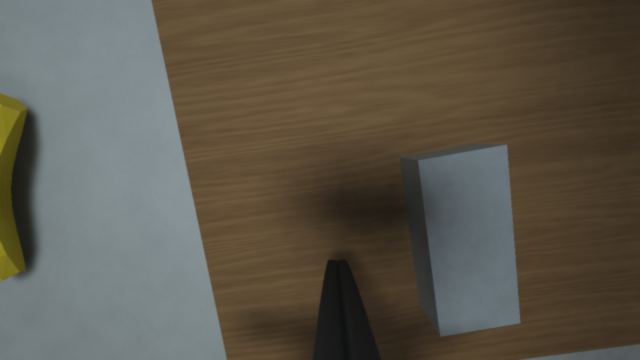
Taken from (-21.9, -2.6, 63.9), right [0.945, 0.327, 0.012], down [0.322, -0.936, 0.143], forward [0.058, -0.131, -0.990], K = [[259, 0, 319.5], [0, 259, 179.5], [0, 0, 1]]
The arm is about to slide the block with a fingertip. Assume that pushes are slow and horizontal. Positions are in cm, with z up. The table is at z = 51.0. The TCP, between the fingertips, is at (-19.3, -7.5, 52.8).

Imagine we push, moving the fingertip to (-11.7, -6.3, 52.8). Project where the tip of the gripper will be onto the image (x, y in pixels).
(498, 289)

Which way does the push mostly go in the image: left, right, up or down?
right

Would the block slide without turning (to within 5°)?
No.

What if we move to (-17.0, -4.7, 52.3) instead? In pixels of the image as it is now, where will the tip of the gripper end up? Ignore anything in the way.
(402, 218)
